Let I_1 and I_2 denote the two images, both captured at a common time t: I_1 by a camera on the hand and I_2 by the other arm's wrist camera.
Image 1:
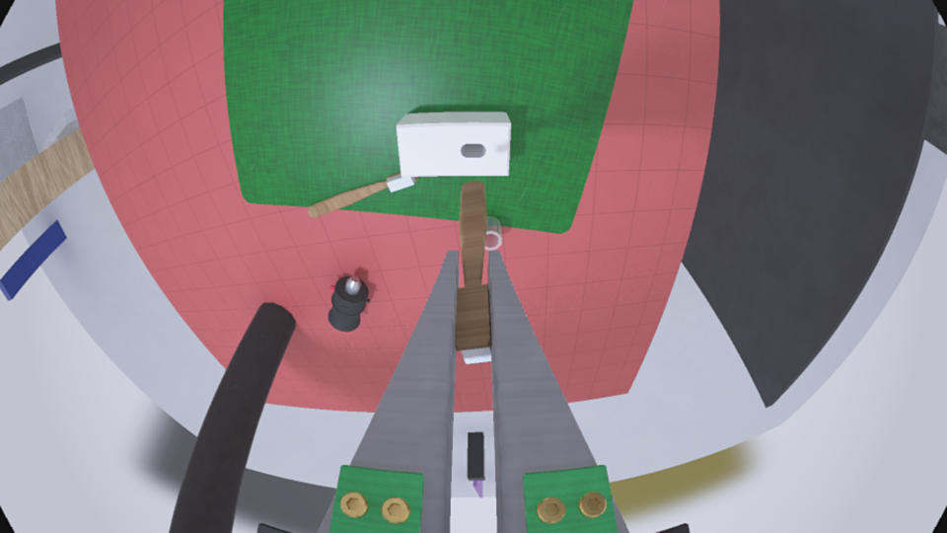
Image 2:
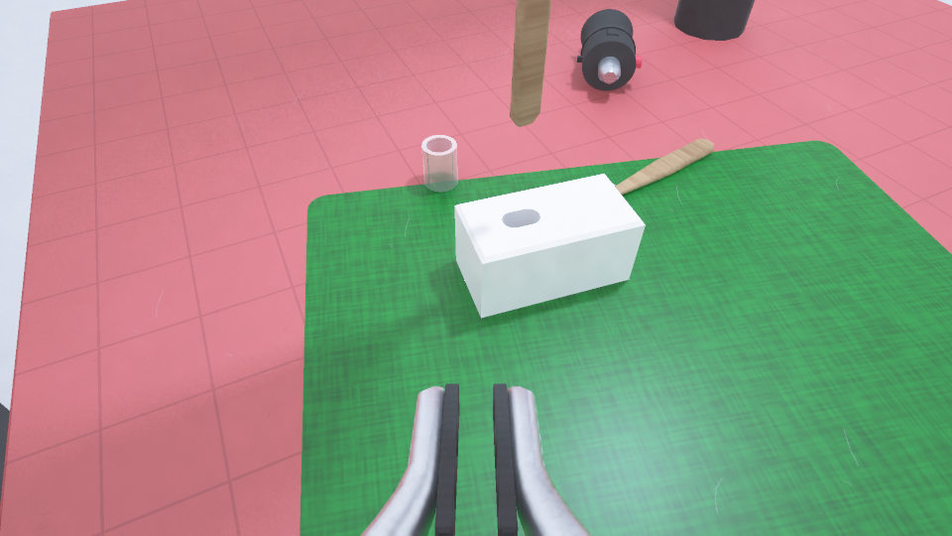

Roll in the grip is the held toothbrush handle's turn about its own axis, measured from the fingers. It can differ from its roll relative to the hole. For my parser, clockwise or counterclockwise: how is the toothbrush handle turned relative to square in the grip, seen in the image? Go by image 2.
counterclockwise

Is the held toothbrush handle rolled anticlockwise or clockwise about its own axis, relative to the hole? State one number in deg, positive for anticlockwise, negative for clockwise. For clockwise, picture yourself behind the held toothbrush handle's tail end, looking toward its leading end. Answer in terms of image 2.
11

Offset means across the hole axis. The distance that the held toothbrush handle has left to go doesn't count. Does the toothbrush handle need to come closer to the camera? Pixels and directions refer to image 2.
Yes.

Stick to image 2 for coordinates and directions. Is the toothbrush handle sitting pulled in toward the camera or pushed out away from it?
Pushed out away from the camera, 4.3 mm.
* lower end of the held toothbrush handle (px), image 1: (473, 184)
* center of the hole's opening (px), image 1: (473, 150)
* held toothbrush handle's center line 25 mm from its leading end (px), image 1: (473, 204)
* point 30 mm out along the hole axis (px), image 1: (473, 166)
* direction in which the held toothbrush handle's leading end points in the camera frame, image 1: [0.00, -0.62, 0.78]
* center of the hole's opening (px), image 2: (521, 218)
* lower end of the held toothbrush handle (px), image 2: (524, 123)
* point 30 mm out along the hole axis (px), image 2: (525, 163)
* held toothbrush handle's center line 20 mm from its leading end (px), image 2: (528, 75)
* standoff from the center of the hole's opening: 0.0462 m
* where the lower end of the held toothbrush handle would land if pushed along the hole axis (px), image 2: (517, 211)
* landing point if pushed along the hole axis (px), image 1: (473, 157)
